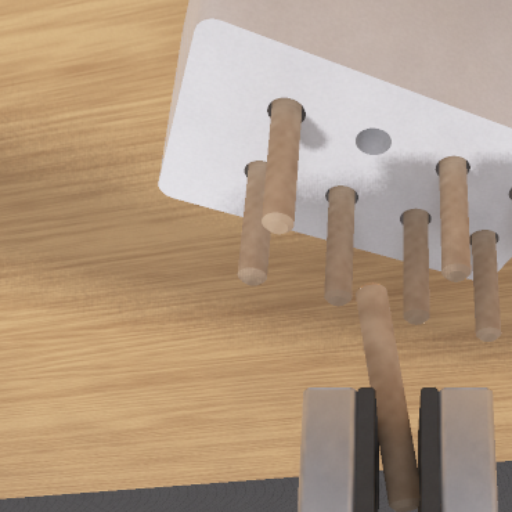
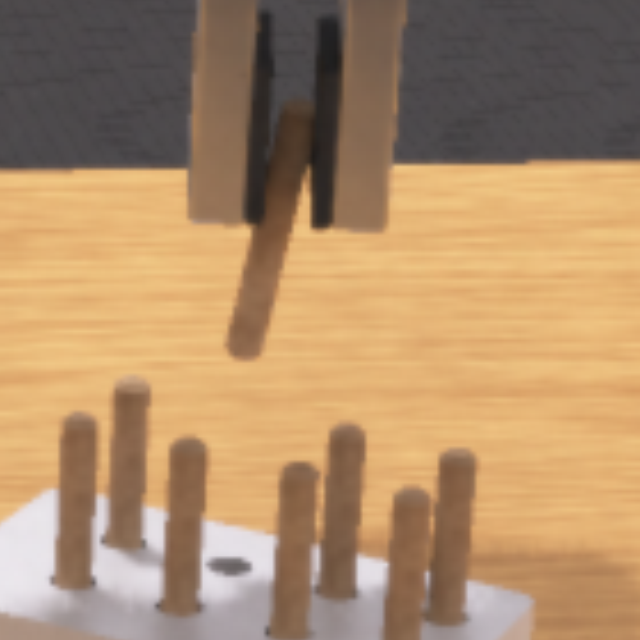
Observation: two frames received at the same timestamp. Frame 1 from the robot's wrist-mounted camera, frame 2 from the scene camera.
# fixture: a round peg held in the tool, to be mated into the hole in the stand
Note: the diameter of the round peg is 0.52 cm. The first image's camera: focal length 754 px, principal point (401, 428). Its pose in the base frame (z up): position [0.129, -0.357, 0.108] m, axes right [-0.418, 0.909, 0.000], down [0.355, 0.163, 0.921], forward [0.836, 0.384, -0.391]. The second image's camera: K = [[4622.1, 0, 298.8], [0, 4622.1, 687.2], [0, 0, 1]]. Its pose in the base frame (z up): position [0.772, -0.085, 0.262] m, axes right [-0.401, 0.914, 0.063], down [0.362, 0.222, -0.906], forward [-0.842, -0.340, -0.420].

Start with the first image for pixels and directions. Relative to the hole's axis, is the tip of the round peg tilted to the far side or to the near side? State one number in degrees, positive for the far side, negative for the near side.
-3.3

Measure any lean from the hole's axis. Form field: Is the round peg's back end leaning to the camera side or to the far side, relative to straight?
The back end leans 3.3° to the far side.

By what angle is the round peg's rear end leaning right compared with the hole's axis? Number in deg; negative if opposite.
9.2

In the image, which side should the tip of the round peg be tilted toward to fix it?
Right

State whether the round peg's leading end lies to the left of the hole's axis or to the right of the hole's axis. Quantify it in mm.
left, 0.1 mm
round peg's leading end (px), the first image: (370, 288)
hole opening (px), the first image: (373, 141)
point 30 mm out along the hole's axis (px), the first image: (370, 281)
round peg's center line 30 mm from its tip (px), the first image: (398, 460)
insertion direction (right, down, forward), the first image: [0.00, -0.92, 0.39]
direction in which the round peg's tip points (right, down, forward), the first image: [-0.16, -0.93, 0.33]
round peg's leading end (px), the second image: (242, 355)
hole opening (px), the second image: (229, 566)
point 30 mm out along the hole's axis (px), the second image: (241, 365)
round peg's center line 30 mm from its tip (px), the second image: (290, 155)
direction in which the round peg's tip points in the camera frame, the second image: [-0.22, 0.86, 0.47]
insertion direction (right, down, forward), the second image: [-0.06, 0.91, 0.42]
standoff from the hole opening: 31.4 mm
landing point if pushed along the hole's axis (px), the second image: (228, 565)
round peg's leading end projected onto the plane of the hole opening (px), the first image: (373, 141)

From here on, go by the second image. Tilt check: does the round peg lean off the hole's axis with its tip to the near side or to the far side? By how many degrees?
far side, 3.5°

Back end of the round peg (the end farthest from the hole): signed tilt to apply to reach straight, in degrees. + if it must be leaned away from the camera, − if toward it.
3.5°

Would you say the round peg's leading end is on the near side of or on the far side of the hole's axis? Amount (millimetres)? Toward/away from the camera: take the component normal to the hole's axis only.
far side, 0.1 mm
